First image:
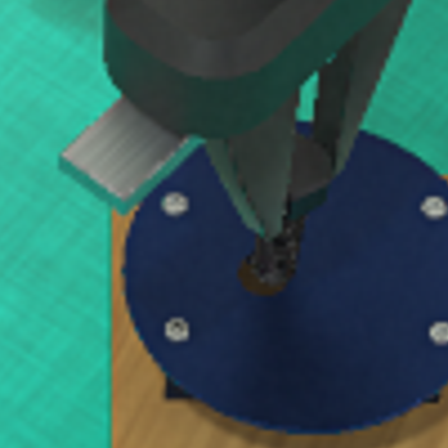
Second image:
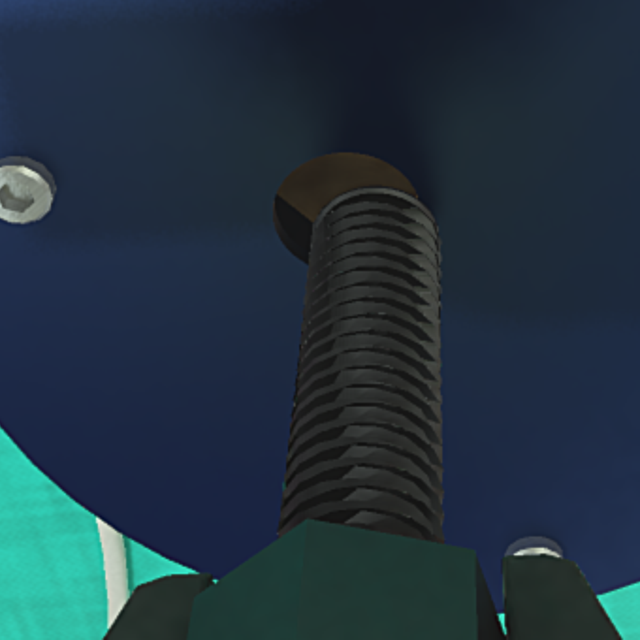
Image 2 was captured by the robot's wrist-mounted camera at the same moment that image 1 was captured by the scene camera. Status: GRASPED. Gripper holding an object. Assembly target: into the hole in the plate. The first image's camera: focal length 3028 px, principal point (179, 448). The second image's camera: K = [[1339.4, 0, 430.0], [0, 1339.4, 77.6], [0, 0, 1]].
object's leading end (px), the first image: (274, 266)
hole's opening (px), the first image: (263, 273)
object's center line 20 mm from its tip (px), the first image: (282, 219)
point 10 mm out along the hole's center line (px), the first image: (266, 248)
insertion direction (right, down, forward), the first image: [-0.04, 0.49, 0.87]
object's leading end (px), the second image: (376, 233)
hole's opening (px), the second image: (346, 215)
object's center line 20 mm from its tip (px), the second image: (366, 429)
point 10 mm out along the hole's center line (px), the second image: (341, 297)
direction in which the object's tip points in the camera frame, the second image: [0.00, -0.53, 0.85]
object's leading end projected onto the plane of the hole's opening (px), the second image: (376, 224)
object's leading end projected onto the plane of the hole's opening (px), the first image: (273, 269)
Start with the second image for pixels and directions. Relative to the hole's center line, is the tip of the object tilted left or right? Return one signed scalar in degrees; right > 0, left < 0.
1
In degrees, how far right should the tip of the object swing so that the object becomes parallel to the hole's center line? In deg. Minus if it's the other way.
-1
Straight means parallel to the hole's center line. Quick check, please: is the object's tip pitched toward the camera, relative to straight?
Yes
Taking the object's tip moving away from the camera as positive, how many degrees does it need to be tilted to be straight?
2°
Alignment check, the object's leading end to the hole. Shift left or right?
left
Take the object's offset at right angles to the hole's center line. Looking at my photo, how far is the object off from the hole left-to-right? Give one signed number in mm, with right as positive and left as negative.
+2 mm
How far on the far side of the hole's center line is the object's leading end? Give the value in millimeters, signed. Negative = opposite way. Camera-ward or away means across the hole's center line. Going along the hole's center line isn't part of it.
1
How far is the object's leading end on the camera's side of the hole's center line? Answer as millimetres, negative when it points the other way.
-1
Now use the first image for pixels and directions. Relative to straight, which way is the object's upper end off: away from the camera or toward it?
Its upper end is off toward the camera.
